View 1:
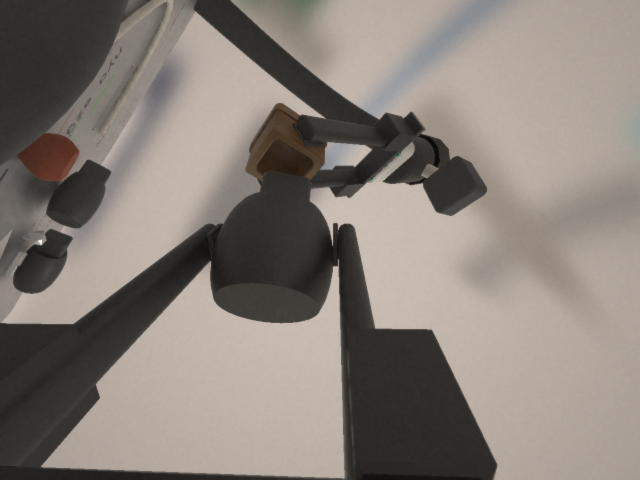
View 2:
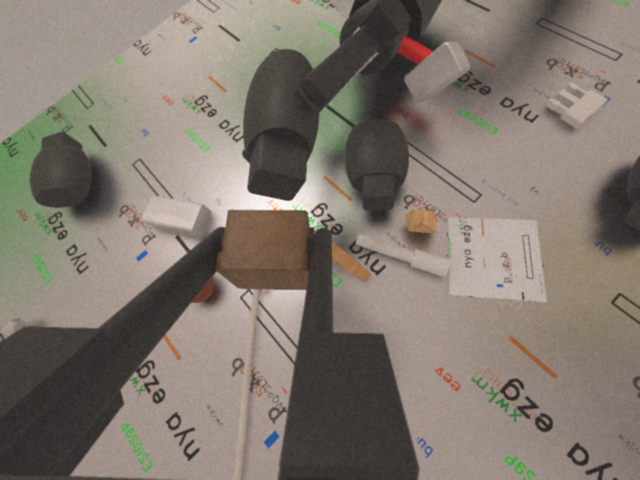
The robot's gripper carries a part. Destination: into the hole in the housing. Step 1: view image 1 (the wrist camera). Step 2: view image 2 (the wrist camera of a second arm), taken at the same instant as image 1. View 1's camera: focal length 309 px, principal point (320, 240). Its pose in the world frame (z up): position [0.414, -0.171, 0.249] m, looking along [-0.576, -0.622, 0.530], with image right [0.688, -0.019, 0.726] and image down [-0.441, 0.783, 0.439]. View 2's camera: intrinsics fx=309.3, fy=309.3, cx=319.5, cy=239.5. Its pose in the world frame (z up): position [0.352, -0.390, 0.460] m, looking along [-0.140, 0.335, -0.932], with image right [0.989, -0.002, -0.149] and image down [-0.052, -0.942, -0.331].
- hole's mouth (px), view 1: (284, 166)
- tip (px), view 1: (285, 191)
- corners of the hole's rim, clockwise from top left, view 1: (276, 138), (315, 163), (291, 190), (253, 169)
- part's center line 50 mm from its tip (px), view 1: (274, 258)
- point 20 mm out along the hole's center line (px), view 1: (280, 186)
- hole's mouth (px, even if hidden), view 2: (273, 226)
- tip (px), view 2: (275, 186)
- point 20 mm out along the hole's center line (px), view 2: (276, 192)
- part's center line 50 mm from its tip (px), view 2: (281, 113)
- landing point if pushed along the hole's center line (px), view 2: (272, 223)
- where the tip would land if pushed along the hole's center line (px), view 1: (289, 169)

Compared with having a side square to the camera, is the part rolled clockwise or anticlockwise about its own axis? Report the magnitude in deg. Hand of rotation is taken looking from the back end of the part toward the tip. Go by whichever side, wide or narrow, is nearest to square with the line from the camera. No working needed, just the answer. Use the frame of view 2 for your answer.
anticlockwise, 13 degrees

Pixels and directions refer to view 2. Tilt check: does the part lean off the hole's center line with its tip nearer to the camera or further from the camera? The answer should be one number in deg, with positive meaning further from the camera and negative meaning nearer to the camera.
0

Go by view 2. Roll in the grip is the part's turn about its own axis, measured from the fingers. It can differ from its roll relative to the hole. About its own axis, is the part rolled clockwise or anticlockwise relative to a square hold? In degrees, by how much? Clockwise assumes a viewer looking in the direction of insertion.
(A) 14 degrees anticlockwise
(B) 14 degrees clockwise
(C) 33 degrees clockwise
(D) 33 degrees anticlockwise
B

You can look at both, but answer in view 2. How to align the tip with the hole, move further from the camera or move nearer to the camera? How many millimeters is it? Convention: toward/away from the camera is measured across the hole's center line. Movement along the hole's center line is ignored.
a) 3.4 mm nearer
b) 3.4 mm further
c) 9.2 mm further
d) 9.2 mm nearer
b

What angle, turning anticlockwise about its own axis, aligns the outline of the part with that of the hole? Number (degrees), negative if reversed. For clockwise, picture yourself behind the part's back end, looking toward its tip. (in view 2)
-24
